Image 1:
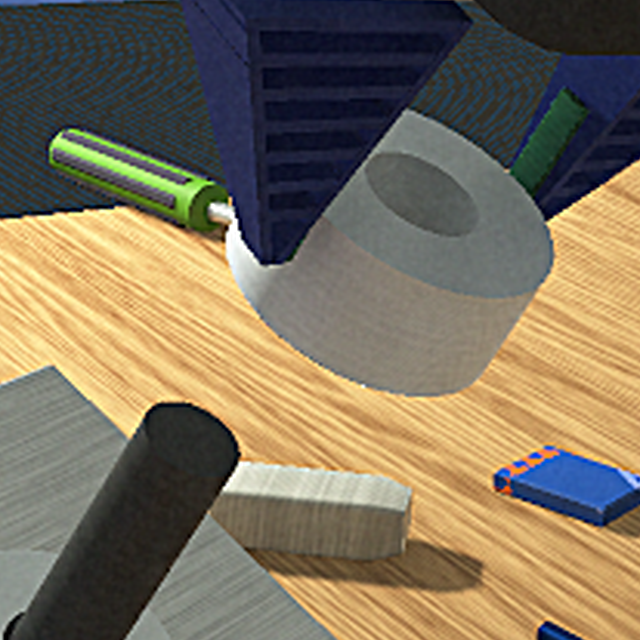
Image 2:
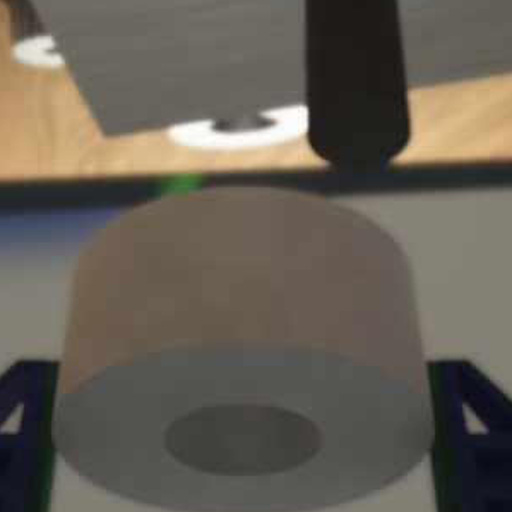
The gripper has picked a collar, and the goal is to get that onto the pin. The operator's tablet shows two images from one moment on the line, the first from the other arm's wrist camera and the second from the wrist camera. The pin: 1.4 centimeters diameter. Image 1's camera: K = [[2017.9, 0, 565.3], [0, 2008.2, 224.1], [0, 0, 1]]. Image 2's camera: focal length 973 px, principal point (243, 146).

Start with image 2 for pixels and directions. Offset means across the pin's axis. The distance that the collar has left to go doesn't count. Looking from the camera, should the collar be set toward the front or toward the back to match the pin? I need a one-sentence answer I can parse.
It should be set toward the back.
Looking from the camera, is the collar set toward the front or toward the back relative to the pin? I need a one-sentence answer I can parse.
It is set toward the front.
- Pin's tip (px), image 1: (192, 438)
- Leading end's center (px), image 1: (360, 293)
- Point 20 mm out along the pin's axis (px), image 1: (259, 331)
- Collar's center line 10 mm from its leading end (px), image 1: (394, 238)
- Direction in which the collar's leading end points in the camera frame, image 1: [-0.49, 0.74, 0.47]
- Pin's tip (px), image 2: (358, 134)
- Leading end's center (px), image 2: (243, 293)
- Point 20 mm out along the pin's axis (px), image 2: (366, 257)
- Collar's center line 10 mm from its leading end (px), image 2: (243, 372)
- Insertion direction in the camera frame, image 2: [0.04, -0.74, 0.68]
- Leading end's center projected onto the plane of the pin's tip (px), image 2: (250, 129)
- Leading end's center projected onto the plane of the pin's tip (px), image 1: (273, 427)
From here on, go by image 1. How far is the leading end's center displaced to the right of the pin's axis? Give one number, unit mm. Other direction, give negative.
8.4
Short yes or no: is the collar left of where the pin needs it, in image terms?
No
